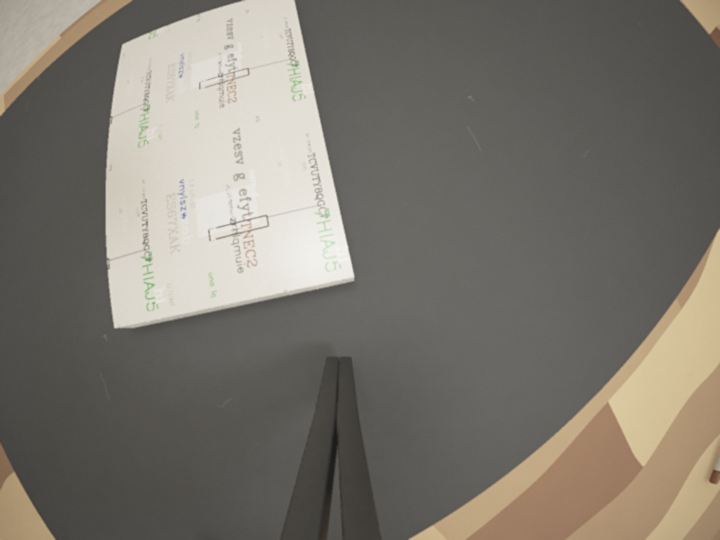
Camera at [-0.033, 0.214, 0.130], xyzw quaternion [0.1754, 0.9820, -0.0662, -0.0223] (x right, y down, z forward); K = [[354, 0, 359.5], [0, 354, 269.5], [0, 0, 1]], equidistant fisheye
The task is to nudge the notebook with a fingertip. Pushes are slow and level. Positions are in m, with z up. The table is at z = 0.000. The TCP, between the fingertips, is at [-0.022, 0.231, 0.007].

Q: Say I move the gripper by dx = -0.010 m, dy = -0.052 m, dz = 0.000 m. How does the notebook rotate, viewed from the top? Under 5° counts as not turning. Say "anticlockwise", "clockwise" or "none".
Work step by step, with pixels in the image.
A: The push goes from [339, 375] to [317, 227].
In the image, it goes mostly up.
The center of mass is at [205, 131].
The push's line passes right of the center of mass.
Pushing up, right of the center of mass, turns it counterclockwise.
Answer: anticlockwise
